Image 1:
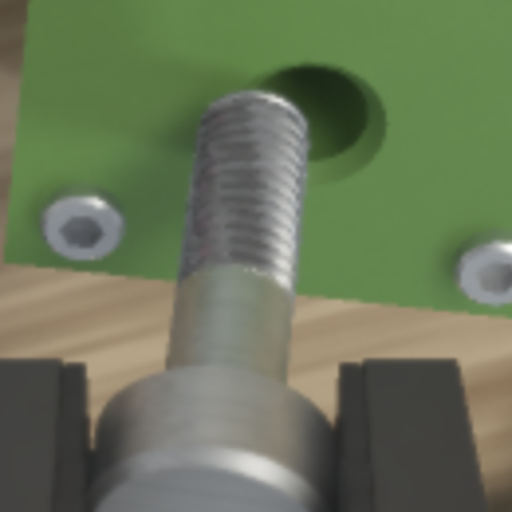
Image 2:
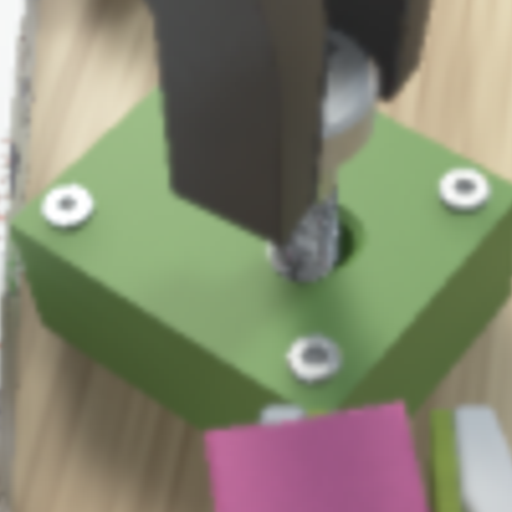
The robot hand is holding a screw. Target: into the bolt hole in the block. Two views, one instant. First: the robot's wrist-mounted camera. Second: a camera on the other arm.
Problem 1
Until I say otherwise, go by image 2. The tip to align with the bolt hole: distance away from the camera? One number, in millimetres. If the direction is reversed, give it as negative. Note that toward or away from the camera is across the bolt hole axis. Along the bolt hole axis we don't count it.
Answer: +3
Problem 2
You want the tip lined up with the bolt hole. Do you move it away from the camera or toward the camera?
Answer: away
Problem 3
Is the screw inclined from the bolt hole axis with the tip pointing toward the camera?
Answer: no
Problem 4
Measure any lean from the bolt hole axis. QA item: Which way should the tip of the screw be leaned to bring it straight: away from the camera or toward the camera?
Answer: The tip should be leaned 6° toward the camera.
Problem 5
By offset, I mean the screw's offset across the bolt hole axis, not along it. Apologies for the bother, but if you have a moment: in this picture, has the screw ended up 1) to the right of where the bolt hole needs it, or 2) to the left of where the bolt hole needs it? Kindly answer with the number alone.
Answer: 2
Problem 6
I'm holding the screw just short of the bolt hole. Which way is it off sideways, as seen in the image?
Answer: Left.
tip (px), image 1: [254, 128]
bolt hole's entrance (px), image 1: [307, 125]
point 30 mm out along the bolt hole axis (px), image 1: [312, 437]
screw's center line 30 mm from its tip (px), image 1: [214, 470]
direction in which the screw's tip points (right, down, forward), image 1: [0.09, -0.62, 0.78]
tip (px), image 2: [302, 256]
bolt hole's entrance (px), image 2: [319, 237]
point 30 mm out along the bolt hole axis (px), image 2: [309, 63]
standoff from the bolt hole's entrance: 1 mm
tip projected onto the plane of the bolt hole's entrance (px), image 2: [303, 259]
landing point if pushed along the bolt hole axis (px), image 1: [254, 123]
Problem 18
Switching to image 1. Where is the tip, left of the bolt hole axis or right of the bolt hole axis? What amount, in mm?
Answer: left, 4 mm
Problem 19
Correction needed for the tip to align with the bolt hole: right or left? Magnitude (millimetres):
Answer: right, 4 mm
